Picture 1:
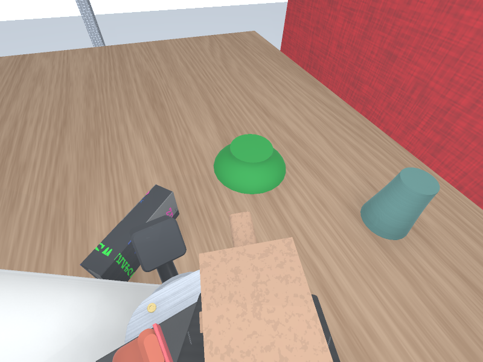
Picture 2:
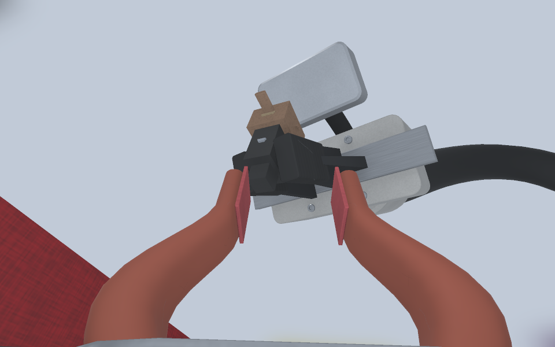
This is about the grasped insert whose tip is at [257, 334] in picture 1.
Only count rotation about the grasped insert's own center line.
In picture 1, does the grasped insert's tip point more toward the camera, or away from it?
Away
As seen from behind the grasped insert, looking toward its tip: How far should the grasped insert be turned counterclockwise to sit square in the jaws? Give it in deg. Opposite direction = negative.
-12
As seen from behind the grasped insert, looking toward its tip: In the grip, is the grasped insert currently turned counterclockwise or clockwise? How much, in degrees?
12° counterclockwise
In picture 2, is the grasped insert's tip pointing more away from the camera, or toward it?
Toward
